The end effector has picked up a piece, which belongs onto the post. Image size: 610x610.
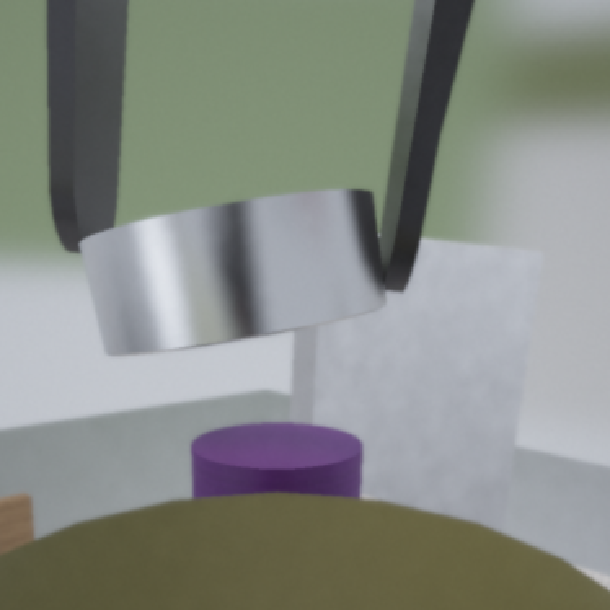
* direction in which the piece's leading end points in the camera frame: [0.17, 0.95, 0.25]
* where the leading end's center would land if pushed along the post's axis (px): x=247, y=442
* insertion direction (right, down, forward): [0.00, 0.96, 0.27]
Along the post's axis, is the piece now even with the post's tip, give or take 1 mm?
no
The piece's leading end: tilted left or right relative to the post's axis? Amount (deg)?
right, 9.6°
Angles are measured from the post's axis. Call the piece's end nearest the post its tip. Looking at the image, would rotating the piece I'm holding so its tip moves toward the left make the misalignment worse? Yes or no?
No
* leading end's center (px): x=246, y=328
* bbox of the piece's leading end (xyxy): [106, 303, 386, 356]
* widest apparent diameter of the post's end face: 172 px
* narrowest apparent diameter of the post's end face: 47 px
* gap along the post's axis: 17.1 mm
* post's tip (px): x=277, y=442
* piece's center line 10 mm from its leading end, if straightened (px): x=245, y=255
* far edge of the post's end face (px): x=275, y=422
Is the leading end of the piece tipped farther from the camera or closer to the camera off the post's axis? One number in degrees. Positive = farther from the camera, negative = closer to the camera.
-1.4
